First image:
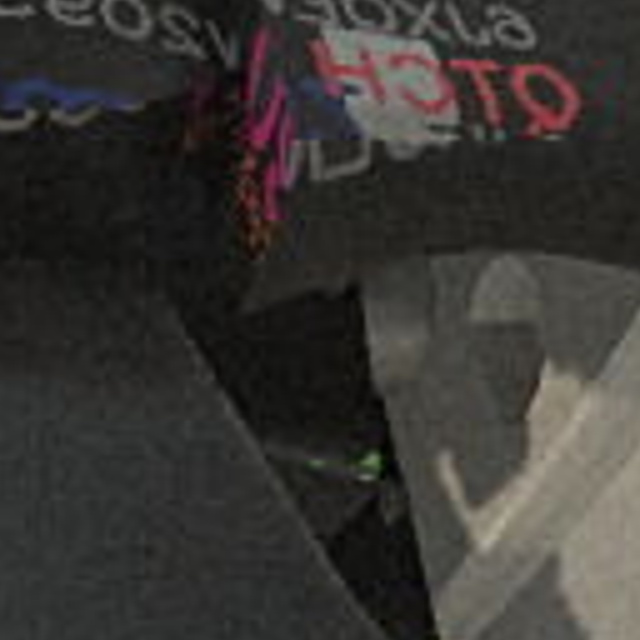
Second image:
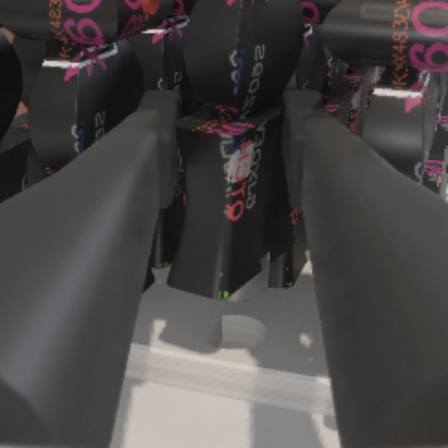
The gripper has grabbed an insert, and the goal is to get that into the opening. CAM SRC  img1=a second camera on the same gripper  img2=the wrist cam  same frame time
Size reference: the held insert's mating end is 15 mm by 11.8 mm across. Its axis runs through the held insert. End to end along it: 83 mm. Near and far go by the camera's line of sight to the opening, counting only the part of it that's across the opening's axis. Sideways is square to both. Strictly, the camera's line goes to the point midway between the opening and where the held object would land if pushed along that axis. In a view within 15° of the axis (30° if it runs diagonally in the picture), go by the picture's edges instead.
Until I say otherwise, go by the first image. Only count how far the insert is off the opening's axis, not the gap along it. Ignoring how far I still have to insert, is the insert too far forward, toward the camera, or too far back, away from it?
It's too far back.
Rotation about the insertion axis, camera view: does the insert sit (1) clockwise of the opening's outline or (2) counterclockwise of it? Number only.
1
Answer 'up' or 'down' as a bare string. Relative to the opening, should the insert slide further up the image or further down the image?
down
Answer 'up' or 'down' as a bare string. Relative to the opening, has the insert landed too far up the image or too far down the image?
up
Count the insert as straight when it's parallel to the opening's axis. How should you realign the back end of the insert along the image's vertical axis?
Tilt it down
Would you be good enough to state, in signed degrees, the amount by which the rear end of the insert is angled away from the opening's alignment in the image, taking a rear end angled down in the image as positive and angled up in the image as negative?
-2°
